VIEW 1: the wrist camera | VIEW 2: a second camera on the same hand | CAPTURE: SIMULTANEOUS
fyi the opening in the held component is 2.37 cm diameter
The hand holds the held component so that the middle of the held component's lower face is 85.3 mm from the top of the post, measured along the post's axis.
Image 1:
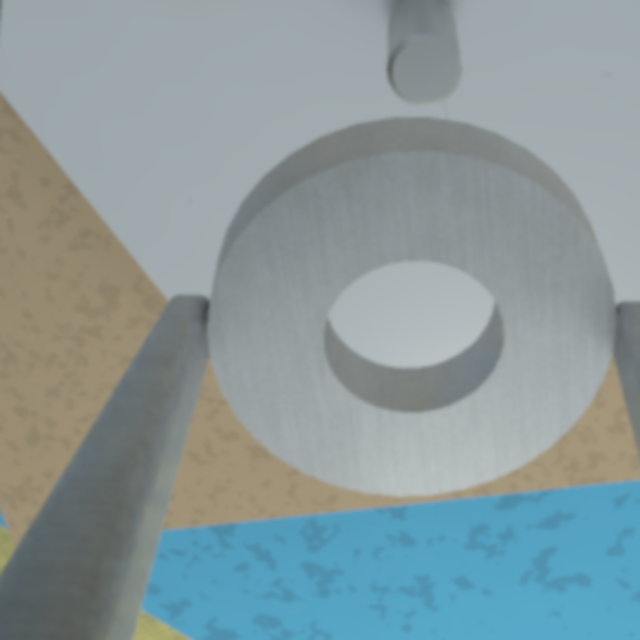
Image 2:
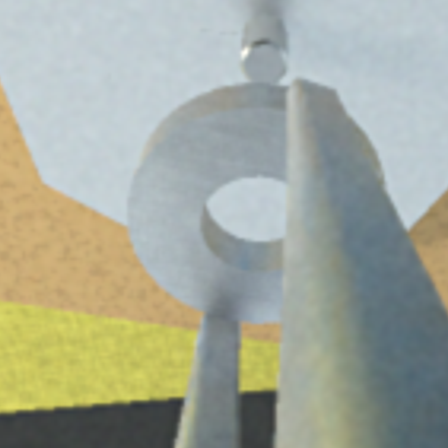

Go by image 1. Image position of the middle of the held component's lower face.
[410, 297]
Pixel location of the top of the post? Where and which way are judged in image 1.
[424, 72]
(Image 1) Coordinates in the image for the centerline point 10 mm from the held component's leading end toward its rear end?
[414, 336]
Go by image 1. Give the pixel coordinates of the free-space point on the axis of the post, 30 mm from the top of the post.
[427, 132]
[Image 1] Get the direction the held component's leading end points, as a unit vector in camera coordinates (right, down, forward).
[-0.07, -0.55, 0.83]
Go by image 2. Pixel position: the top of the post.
[264, 64]
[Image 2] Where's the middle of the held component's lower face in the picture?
[260, 197]
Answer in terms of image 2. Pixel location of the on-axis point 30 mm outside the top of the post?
[262, 105]
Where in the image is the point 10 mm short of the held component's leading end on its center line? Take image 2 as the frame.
[258, 224]
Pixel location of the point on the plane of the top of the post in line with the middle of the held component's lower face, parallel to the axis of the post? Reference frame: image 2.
[264, 52]
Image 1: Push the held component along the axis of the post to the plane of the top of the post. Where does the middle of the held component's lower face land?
[406, 77]
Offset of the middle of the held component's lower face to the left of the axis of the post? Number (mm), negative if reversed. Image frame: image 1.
3.7
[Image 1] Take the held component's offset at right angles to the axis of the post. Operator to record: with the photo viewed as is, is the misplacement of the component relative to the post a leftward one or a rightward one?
Leftward
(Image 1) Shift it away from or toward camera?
Toward
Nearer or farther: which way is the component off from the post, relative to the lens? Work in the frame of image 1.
Farther
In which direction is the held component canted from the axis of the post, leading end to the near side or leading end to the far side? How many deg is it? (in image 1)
0 degrees
